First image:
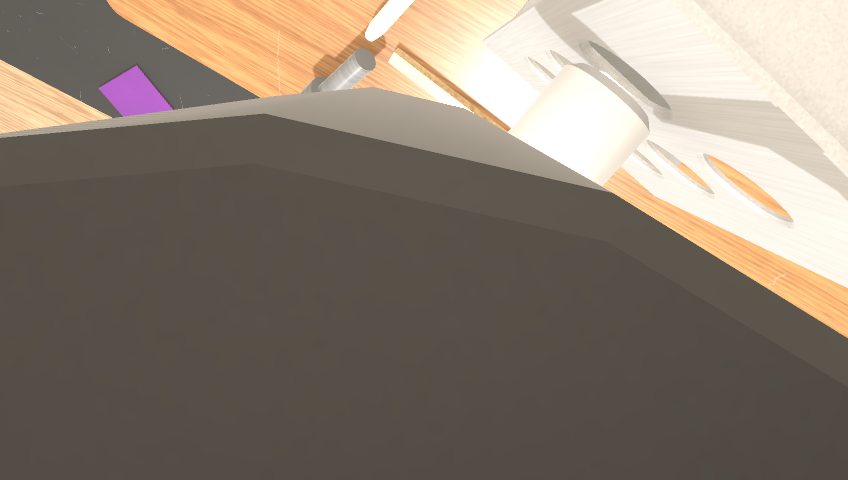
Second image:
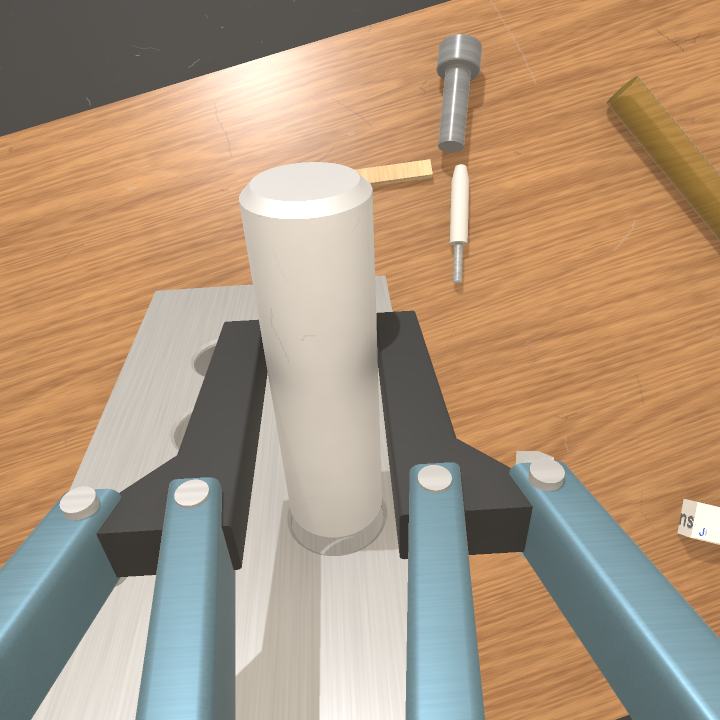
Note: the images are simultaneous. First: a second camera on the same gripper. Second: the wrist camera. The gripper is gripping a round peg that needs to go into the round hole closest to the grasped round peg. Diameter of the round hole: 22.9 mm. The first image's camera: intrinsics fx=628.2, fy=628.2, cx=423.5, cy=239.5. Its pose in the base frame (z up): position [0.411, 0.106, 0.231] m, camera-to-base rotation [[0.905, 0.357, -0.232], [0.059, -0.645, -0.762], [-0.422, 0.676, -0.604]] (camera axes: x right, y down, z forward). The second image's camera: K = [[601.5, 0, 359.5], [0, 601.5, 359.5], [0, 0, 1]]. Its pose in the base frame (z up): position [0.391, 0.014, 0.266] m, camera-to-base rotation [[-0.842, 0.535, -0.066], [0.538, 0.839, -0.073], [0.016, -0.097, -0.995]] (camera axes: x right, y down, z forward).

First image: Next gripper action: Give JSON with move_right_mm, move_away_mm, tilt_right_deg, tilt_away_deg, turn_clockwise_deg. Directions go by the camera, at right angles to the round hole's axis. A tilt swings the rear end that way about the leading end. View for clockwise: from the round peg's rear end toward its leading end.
{"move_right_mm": 0.1, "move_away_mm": 0.0, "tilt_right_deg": 0, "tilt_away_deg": 0, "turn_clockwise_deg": 0}
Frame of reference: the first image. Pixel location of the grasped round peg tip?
(613, 92)
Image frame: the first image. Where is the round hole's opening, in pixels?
(624, 80)
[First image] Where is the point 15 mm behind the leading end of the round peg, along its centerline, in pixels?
(563, 149)
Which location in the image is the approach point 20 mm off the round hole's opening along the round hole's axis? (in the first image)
(558, 155)
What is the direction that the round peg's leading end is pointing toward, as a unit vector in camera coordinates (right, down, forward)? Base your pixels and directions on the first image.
[0.64, -0.75, -0.18]
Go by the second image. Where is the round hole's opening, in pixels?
(337, 513)
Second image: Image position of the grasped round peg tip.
(336, 504)
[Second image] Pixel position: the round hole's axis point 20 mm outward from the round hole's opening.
(331, 456)
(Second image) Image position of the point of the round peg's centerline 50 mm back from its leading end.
(319, 335)
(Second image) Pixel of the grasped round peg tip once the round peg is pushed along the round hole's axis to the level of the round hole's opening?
(337, 513)
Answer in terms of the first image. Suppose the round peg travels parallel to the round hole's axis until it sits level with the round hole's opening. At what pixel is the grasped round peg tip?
(624, 79)
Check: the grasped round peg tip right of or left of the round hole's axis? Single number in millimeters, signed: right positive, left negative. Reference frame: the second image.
0.1
